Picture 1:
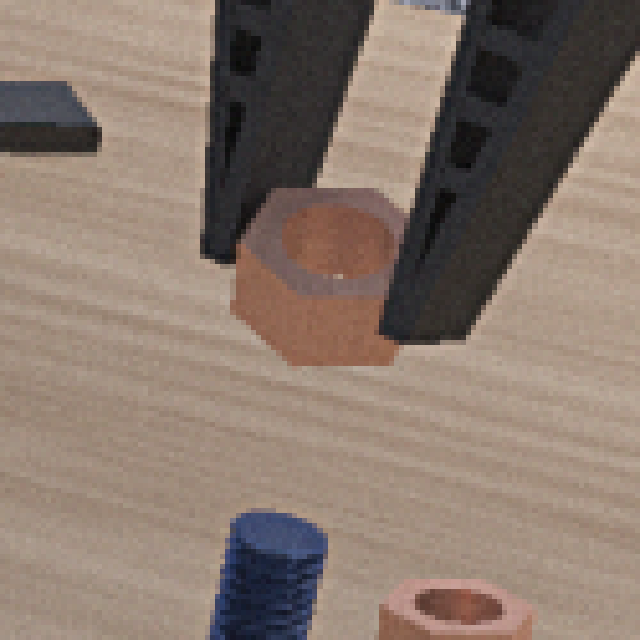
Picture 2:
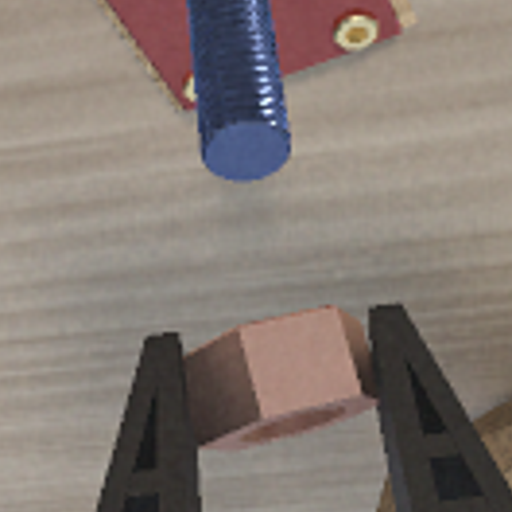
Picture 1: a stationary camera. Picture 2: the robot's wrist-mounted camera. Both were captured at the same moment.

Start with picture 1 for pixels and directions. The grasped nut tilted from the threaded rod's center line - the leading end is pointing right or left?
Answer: right
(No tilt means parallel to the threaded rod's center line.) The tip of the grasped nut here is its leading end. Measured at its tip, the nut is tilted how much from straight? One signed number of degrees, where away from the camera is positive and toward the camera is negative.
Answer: +20°
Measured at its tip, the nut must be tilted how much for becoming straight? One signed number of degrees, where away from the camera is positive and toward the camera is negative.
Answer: -20°
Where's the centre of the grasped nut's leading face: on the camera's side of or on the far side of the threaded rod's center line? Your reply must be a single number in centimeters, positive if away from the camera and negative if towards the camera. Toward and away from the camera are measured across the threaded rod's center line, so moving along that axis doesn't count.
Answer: 0.00
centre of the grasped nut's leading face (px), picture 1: (328, 312)
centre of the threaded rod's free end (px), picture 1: (280, 530)
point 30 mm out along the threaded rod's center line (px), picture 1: (343, 240)
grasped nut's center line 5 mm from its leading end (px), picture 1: (334, 270)
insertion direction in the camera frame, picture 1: [-0.20, 0.89, 0.42]
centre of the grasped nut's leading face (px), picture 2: (269, 337)
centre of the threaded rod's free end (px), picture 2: (246, 154)
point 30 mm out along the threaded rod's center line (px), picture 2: (277, 405)
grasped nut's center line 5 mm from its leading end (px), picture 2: (283, 388)
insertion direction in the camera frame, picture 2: [-0.10, -0.79, 0.60]
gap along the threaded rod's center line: 2.28 cm
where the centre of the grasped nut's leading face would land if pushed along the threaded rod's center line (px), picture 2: (247, 154)
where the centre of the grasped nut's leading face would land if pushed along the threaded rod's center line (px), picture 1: (280, 530)
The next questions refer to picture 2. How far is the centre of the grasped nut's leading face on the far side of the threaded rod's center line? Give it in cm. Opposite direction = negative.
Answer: 0.00
